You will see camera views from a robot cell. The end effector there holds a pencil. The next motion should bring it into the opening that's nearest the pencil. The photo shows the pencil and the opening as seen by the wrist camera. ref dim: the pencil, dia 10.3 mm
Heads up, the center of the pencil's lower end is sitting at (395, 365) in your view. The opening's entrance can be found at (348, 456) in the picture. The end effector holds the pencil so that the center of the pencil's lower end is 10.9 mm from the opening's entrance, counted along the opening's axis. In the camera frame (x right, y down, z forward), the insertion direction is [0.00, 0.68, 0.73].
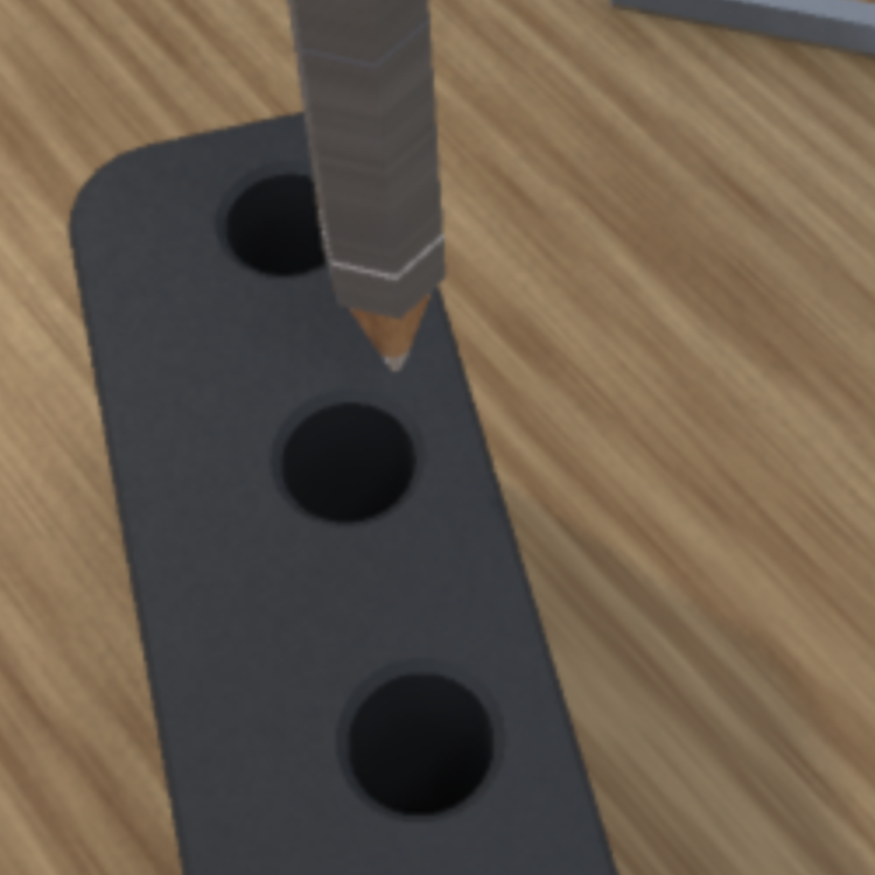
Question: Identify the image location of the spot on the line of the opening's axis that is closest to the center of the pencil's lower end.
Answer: (342, 392)
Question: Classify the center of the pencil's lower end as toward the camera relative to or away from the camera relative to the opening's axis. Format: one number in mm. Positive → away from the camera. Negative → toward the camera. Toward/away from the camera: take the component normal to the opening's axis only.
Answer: +2.2
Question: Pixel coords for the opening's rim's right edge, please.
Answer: (415, 450)
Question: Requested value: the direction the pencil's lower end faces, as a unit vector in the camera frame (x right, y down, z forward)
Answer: [0.01, 0.60, 0.80]
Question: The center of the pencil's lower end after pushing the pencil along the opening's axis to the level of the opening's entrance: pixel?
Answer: (399, 429)
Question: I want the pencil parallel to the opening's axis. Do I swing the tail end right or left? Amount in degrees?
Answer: Right, 1°
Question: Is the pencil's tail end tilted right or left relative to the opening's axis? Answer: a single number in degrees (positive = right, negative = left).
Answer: -1
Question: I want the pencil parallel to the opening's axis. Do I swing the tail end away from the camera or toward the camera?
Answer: Away
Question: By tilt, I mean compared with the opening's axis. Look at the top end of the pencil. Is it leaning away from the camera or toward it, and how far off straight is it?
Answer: Toward the camera, 6 degrees
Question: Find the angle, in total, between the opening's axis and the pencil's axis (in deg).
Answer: 6°
